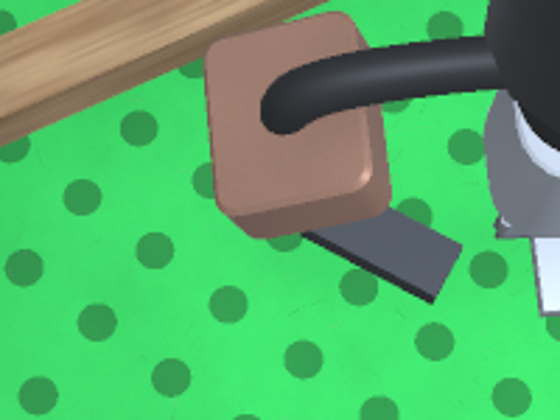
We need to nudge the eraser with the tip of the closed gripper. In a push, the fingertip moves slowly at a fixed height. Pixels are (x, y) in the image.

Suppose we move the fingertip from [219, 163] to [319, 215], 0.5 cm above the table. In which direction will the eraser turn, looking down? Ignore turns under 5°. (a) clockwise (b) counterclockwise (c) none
c
